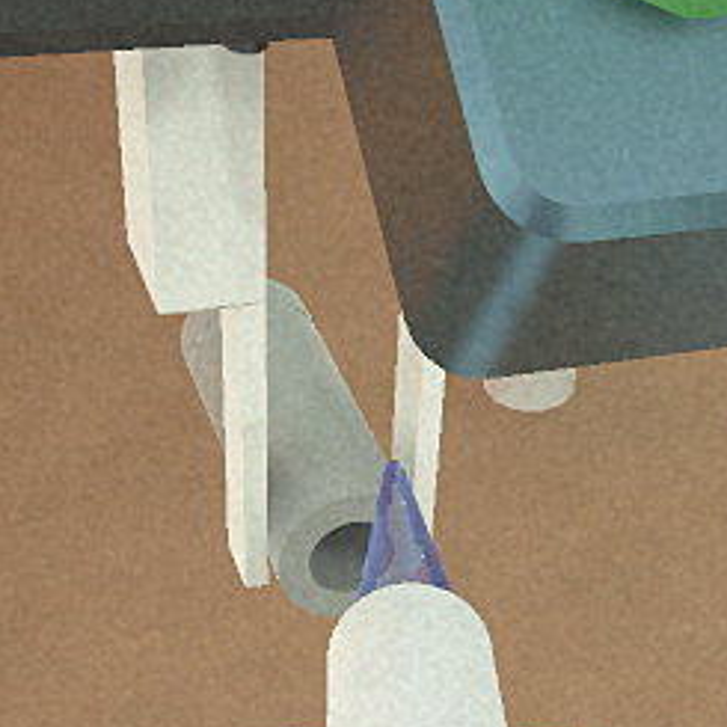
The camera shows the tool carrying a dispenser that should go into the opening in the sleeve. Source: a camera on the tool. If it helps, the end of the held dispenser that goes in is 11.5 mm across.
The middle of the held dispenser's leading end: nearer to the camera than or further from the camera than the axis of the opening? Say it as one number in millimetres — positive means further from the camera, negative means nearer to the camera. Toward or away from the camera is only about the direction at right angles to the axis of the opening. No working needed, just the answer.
-32.6
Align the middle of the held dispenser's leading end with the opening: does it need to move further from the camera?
Yes
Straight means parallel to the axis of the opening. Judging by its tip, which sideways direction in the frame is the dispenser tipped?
Right
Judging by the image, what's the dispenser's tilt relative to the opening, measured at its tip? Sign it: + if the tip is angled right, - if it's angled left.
8°
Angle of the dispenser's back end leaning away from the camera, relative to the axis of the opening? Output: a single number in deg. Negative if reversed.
-22
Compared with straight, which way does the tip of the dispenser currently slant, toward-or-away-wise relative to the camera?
Away from the camera
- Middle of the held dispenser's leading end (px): (394, 469)
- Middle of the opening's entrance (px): (352, 557)
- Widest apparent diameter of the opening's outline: 88 px
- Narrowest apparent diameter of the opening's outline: 65 px
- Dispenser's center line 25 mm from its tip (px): (400, 547)
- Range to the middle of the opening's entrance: 24.1 cm
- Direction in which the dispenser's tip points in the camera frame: [-0.11, -0.45, 0.89]
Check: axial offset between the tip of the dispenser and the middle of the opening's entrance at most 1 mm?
No
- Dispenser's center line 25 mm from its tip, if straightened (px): (465, 601)
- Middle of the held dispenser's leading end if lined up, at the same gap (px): (406, 672)
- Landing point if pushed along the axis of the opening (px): (334, 356)
